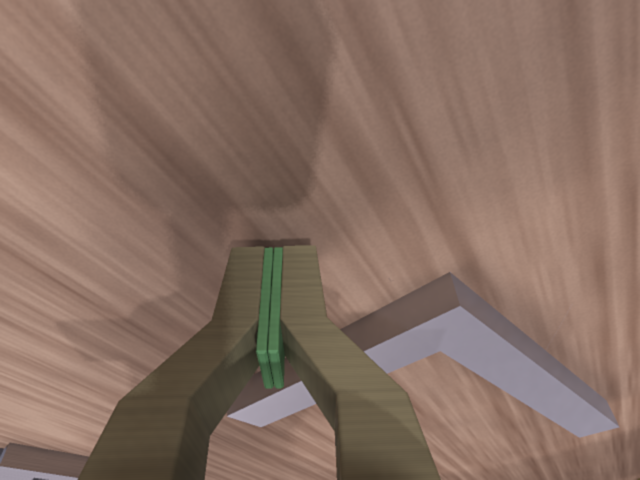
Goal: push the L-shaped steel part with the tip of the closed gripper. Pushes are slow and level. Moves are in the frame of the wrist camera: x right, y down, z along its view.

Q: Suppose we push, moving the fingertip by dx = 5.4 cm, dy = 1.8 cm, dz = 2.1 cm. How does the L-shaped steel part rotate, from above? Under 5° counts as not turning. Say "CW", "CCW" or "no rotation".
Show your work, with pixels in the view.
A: The push goes from (276, 268) to (455, 322).
In the view, it goes mostly right.
The center of mass is at (449, 372).
The push's line passes above the center of mass.
Pushing right, above the center of mass, turns it clockwise.
Answer: CW
